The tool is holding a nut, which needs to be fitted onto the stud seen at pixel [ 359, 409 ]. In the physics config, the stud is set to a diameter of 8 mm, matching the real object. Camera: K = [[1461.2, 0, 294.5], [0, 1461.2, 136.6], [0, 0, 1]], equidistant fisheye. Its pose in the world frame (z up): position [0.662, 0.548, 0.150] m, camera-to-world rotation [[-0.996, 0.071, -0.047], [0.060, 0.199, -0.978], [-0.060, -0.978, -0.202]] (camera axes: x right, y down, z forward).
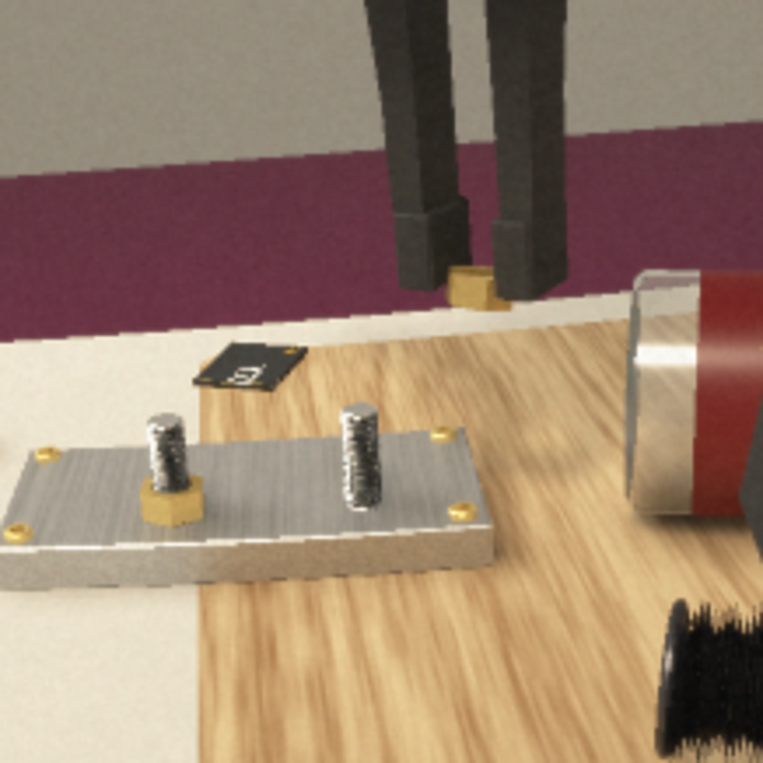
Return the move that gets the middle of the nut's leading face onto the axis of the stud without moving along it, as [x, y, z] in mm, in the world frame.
[25.5, -2.2, 0.0]

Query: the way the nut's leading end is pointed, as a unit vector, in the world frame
[0.15, 0.10, -0.98]

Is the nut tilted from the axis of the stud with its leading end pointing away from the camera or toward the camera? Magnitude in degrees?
Toward, 7°

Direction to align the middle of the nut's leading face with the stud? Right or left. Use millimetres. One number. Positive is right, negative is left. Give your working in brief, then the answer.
Leading end at [479, 304], stud at [359, 409]
Gap along the axis ≈ 21.7 mm
Pushed straight on, it lands at [481, 402]
Its miss has a component of 122.3 px right
Scale that way ≈ 4.78 px/mm
Offset = 122.3 / 4.78 = 25.6 mm
Answer: -25.6
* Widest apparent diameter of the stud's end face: 36 px
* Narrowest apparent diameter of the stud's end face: 14 px
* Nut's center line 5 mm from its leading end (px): [481, 281]
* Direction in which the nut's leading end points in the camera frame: [-0.09, 0.99, 0.10]
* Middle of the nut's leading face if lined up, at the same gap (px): [354, 311]
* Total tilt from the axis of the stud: 10°
